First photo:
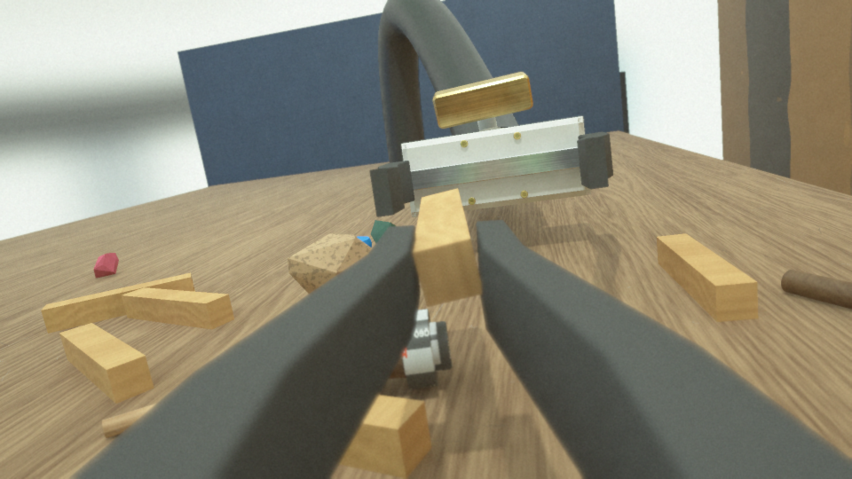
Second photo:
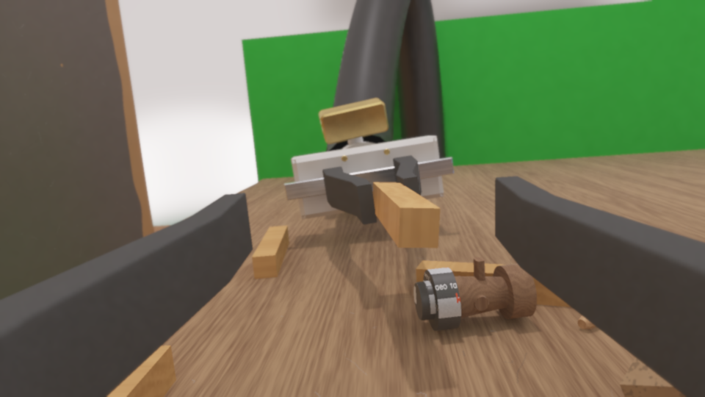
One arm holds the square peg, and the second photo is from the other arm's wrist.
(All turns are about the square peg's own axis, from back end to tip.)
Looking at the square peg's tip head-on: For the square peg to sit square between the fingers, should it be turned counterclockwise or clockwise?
Counterclockwise
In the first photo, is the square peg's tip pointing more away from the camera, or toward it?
Away
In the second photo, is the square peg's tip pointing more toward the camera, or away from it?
Toward
